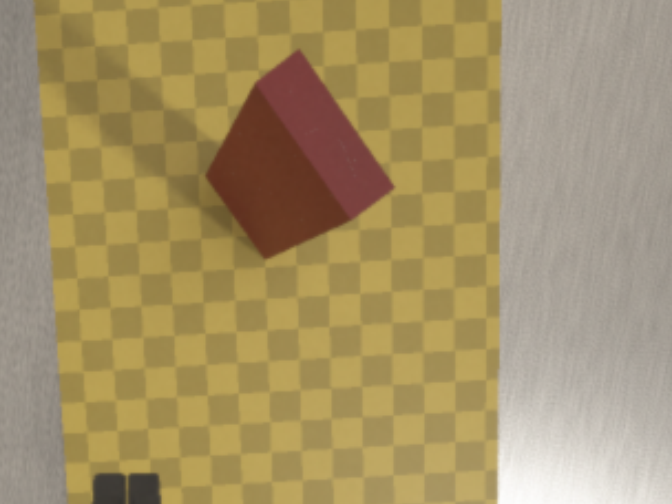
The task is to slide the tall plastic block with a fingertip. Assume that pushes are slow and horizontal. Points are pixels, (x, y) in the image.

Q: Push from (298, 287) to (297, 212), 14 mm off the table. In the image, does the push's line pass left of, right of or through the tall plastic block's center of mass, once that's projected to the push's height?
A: Right of it

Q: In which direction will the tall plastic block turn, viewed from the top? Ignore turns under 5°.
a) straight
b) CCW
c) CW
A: b
